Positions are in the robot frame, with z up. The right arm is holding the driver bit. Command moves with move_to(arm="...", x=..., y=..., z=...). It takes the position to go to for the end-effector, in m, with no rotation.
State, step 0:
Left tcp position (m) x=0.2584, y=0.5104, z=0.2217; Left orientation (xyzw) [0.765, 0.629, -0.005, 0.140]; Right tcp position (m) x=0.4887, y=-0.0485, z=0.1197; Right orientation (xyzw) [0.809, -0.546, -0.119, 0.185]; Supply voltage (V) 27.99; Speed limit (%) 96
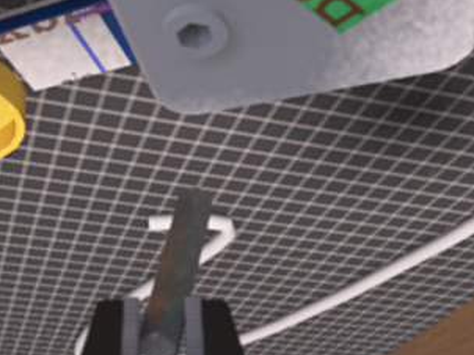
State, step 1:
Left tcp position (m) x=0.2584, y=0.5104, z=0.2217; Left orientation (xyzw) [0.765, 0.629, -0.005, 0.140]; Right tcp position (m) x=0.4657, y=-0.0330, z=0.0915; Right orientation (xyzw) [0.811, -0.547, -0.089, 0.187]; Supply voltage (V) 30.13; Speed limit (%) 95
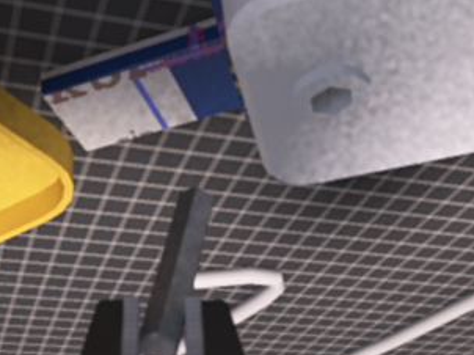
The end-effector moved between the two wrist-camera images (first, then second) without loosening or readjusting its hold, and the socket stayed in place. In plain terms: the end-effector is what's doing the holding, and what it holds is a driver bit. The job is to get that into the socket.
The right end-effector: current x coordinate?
0.4657
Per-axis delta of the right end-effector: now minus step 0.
x=-0.0230, y=0.0155, z=-0.0282
